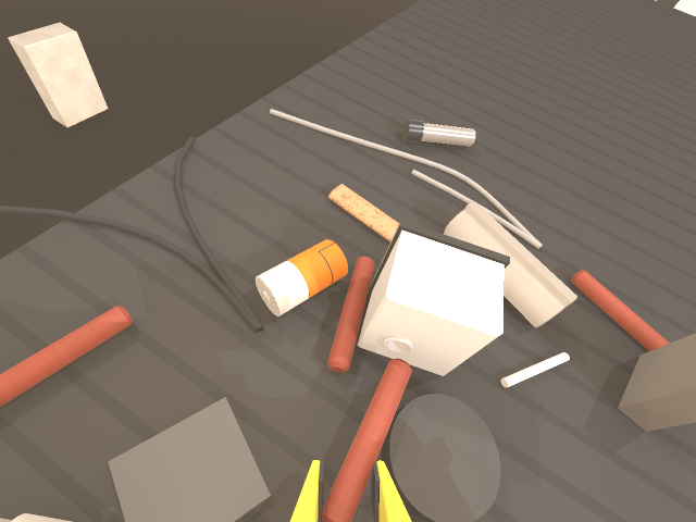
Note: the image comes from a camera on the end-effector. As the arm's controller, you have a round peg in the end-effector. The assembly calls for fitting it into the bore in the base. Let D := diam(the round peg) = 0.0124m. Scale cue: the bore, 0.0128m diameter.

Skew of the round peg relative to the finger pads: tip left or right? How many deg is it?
Right, 27°
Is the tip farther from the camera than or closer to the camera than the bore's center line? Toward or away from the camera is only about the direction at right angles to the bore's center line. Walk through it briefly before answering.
Tip at (401, 363), bore at (397, 346)
Gap along the axis ≈ 7.0 mm
Pushed straight in, it lands at (404, 350)
Its miss has a component of 2.5 px farther from the camera
Scale that way ≈ 0.81 px/mm
Offset = 2.5 / 0.81 = 3.1 mm
So: Farther
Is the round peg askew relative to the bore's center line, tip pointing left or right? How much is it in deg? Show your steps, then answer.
Tip at (401, 363)
50 mm back along its center line: (360, 460)
If it were straight, that would be at (381, 470)
The difference has a component of 22.4 px left
At about 2.34 px/mm, that's 22.4 / 2.34 = 9.6 mm
Its tail end leans asin(9.6 / 50) = 11° that way, so its tip points right
So: Right, 11°
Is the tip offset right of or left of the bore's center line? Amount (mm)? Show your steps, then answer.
Tip at (401, 363), bore at (397, 346)
Gap along the axis ≈ 7.0 mm
Pushed straight in, it lands at (404, 350)
Its miss has a component of 7.2 px right
Scale that way ≈ 1.94 px/mm
Offset = 7.2 / 1.94 = 3.7 mm
So: Right, 3.7 mm
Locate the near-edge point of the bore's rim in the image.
(398, 341)
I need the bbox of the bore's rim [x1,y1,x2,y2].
[385, 340, 409, 352]
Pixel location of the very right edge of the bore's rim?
(409, 349)
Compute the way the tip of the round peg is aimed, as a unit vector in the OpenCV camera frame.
[0.45, -0.69, 0.57]
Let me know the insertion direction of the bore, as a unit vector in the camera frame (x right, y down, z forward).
[0.27, -0.77, 0.58]
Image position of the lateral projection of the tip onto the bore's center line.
(395, 359)
